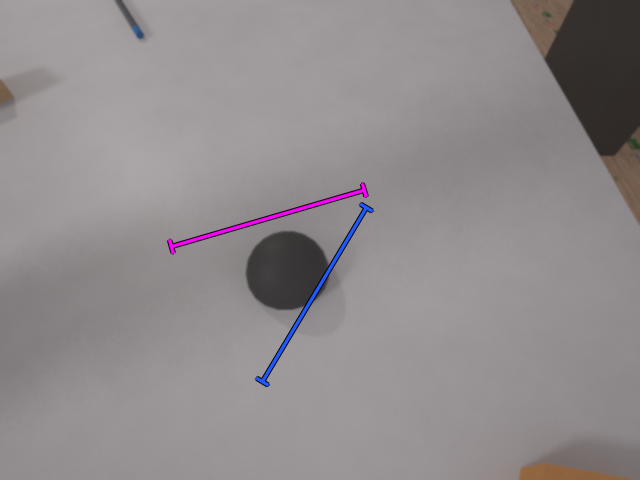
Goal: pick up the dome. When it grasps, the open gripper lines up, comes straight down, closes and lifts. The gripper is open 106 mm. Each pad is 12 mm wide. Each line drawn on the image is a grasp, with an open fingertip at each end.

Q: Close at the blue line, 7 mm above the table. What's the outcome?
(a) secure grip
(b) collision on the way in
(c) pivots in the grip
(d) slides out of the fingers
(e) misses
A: d
